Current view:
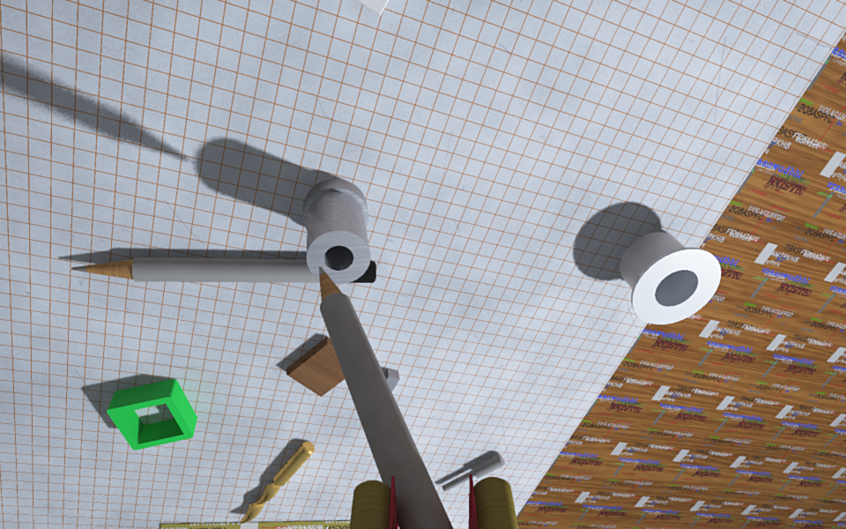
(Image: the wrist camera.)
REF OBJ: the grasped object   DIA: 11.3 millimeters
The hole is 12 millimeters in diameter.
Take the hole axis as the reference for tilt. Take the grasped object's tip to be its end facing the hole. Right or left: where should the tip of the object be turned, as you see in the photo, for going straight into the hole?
right
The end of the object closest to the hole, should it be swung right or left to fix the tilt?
It should be swung right.
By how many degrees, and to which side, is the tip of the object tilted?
11° to the left
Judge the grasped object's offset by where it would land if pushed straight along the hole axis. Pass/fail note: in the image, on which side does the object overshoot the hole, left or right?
Left
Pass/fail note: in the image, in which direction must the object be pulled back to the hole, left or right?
Right
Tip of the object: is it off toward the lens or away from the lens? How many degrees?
Away from the lens, 2°
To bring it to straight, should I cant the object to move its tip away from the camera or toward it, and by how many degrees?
Tip toward the camera, 2°
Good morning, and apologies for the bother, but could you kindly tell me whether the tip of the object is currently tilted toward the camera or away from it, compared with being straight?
Away
